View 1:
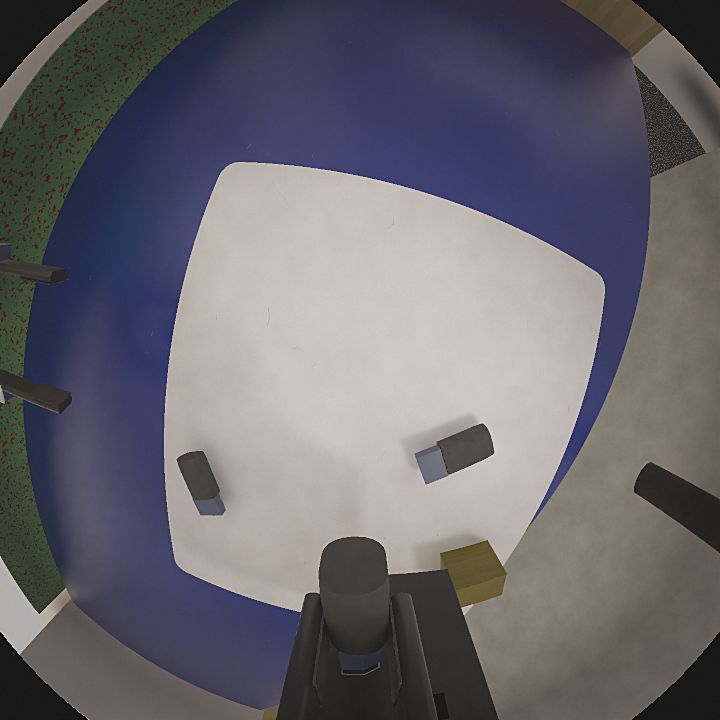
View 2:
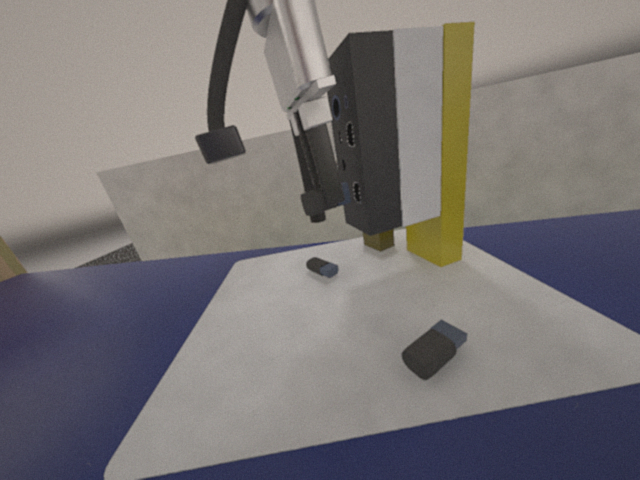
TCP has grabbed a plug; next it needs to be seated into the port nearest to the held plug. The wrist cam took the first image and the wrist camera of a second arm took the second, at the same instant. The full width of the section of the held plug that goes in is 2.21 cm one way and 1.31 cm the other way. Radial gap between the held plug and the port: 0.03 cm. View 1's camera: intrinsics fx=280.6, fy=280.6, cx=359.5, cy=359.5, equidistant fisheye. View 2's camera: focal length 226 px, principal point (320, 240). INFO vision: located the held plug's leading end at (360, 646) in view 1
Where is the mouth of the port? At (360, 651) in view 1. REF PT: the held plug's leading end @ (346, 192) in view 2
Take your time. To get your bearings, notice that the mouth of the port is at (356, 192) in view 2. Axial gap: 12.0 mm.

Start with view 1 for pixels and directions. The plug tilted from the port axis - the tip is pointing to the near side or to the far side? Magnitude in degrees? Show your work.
If it were straight, the plug would be seen about 25° from end-on
It's seen about 28° from end-on
Its rear end leans 28 - 25 = 3° to the far side, so its tip points to the near side
=> 3 degrees to the near side
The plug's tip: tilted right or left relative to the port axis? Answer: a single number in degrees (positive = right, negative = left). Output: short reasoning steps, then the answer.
Tip at (360, 646)
50 mm back along its center line: (353, 565)
If it were straight, that would be at (361, 572)
The difference has a component of 7.9 px left
At about 3.79 px/mm, that's 7.9 / 3.79 = 2.1 mm
Its rear end leans asin(2.1 / 50) = 2° that way, so its tip points right
=> 2
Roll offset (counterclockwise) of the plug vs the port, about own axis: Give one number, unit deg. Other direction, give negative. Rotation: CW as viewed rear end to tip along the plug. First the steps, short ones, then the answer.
Across its tip, its midline runs from (343, 646) to (378, 646)
Matched to the port, that would run from (343, 646) to (378, 646)
So it's rolled about 0°
=> 0
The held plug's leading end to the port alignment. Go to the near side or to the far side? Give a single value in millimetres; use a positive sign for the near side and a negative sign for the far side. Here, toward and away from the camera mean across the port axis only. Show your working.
View 1: tip at (360, 646), port at (360, 651)
View 2: tip at (346, 192), port at (356, 192)
Let g be the gap along the axis, d the offset away from view 1's camera, and s the offset to the right in view 1
s ≈ 0.1 mm
In view 1 it looks 2.1 mm out along the axis: 0.41 g + 0.91 d = 2.1
In view 2 it looks 10.6 mm out along the axis: 0.9 g + 0.09 d + 0.42 s = 10.6
Solving: g = 12.0 mm, d = -3.1 mm
=> -3.1
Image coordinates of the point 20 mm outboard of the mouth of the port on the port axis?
(360, 632)
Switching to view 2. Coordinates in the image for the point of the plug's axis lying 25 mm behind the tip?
(326, 198)
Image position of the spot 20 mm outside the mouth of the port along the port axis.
(340, 196)
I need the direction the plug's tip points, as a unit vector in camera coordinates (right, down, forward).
[0.91, -0.33, 0.25]
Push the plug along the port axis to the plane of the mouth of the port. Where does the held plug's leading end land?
(356, 189)
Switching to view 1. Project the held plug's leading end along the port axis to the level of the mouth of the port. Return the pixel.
(360, 657)
